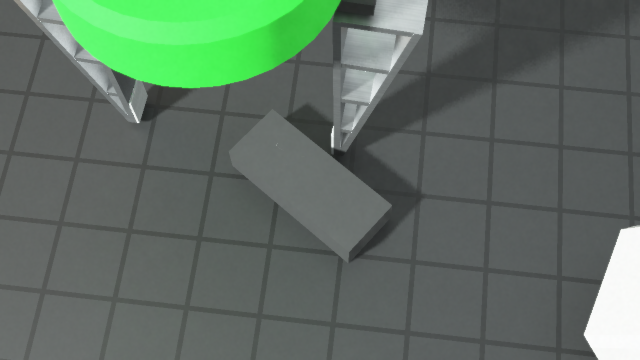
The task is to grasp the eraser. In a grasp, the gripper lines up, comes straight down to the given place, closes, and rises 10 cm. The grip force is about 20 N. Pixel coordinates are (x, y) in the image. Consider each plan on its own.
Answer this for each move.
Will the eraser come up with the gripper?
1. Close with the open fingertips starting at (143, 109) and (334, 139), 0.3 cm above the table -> No.
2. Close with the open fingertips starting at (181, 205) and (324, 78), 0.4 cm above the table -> Yes.
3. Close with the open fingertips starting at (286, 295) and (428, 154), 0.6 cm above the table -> Yes.
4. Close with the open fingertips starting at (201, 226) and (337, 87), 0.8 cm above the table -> Yes.
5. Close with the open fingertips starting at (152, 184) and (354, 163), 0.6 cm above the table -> Yes.
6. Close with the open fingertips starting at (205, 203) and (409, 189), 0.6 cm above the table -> Yes.
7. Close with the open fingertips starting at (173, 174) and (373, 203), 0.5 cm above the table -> No.
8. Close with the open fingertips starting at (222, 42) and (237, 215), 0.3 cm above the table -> No.
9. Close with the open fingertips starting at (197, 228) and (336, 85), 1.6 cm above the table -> No.
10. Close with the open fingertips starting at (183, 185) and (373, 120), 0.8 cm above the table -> Yes.
